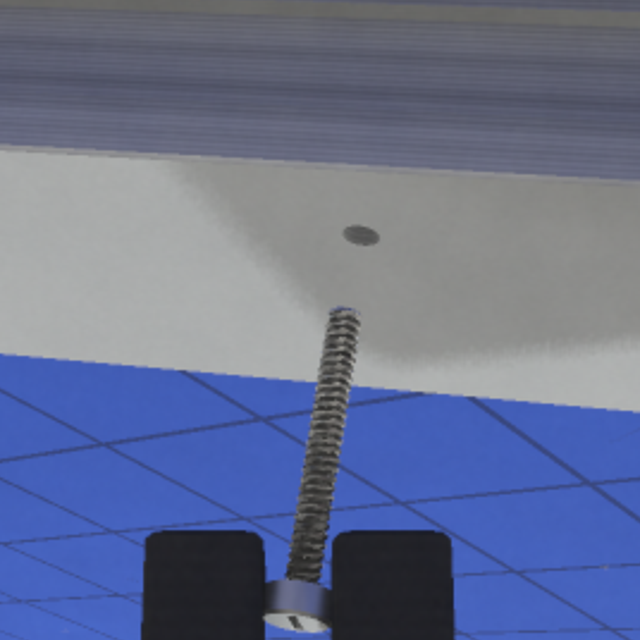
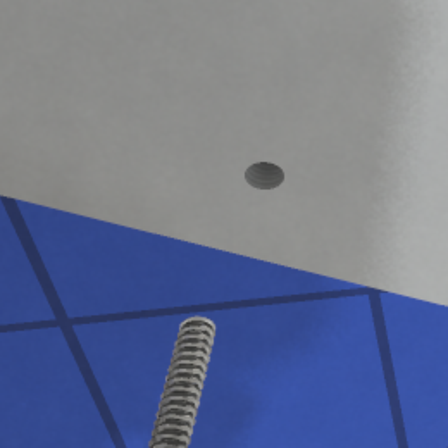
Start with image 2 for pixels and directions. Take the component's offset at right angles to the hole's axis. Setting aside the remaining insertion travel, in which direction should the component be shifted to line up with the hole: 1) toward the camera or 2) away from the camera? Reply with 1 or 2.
1
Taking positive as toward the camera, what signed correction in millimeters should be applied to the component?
+7 mm
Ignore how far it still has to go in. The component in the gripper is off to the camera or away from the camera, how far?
Away from the camera, 7 mm.
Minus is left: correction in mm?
3 mm
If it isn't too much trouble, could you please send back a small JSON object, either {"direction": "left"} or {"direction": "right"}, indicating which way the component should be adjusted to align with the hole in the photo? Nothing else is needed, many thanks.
{"direction": "right"}
